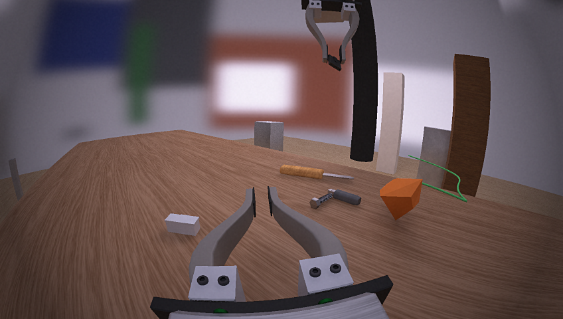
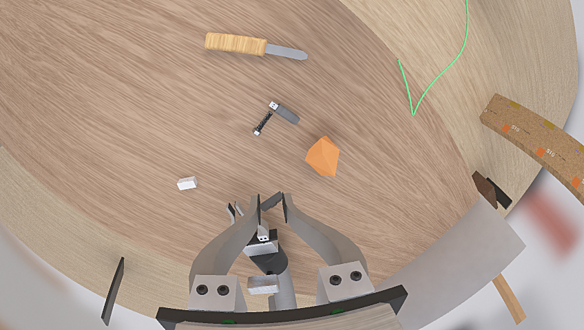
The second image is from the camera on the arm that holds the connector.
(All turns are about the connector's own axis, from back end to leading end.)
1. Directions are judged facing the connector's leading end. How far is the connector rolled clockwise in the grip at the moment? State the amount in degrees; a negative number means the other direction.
30
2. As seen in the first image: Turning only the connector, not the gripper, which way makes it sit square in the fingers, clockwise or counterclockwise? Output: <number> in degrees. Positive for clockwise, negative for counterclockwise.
-30
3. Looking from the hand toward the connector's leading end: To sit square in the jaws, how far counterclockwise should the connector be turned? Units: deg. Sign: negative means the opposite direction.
-30
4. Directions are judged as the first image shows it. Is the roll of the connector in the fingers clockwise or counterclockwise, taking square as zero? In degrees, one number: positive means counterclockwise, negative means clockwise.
-30
